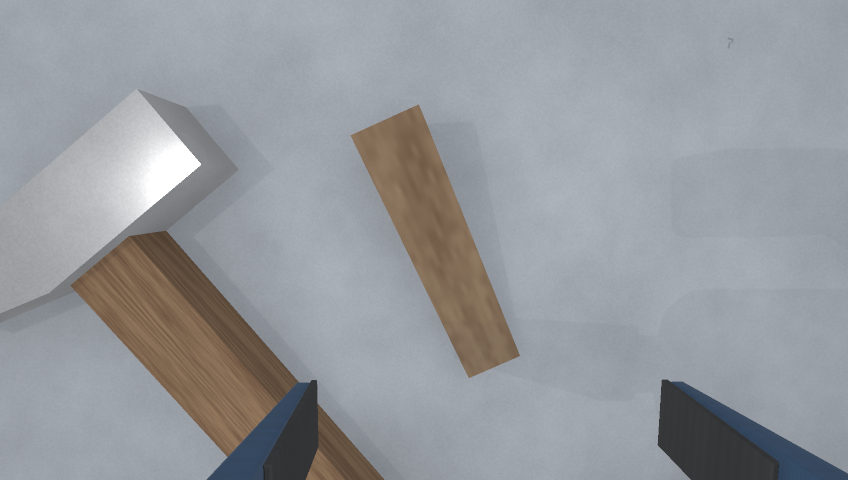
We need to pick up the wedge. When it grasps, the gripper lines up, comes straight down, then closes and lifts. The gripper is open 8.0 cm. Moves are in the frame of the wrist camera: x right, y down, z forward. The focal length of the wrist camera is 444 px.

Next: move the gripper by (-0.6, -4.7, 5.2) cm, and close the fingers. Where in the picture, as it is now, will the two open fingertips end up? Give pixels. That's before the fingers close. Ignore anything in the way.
(337, 221) and (564, 222)

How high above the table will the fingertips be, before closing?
1.9 cm

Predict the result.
It's held firmly, and lifts cleanly.
